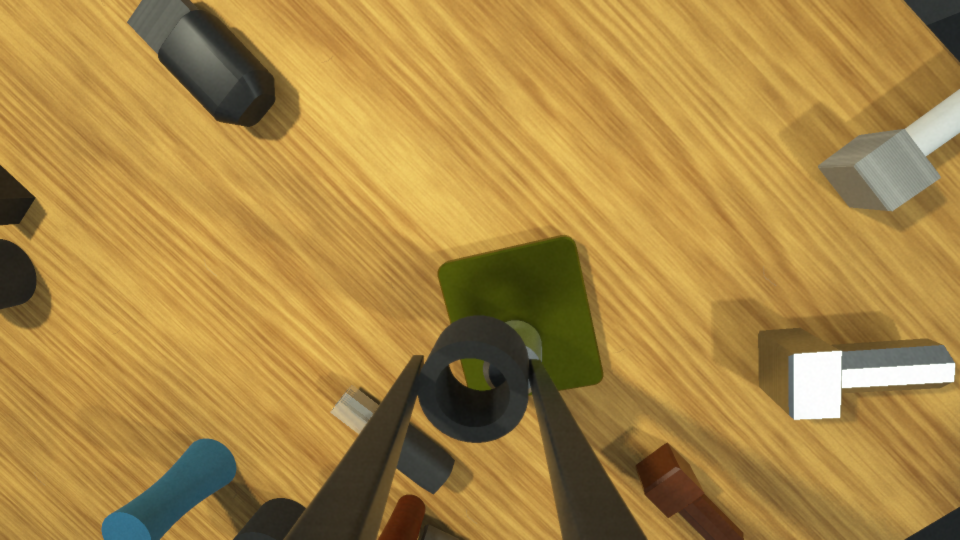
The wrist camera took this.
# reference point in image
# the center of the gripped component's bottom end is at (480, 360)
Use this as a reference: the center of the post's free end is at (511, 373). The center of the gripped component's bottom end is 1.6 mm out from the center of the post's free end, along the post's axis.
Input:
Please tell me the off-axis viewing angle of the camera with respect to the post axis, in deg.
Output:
25°

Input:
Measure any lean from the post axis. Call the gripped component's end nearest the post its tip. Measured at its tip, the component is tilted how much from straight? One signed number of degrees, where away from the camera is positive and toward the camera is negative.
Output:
-2°

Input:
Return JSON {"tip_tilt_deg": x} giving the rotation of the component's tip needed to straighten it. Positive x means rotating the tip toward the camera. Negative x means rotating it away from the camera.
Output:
{"tip_tilt_deg": -2}

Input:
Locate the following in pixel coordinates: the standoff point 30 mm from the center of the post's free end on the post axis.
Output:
(504, 423)

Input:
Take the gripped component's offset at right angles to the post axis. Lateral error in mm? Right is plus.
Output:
-10.4 mm

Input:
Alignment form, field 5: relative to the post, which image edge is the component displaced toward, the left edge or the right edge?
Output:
Left edge

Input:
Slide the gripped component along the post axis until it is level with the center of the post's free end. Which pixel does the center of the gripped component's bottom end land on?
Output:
(481, 358)

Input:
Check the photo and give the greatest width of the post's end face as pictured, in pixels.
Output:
47 px

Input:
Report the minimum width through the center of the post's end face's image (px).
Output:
43 px

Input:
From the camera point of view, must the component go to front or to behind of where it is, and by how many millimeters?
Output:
To behind, 2.2 mm

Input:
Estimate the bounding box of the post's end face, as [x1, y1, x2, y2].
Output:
[488, 350, 535, 394]

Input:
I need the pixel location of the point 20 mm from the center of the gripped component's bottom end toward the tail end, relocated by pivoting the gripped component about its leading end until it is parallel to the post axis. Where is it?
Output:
(471, 390)

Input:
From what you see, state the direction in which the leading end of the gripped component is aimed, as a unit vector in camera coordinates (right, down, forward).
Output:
[0.11, -0.23, 0.97]

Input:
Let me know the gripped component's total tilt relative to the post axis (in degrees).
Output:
2°
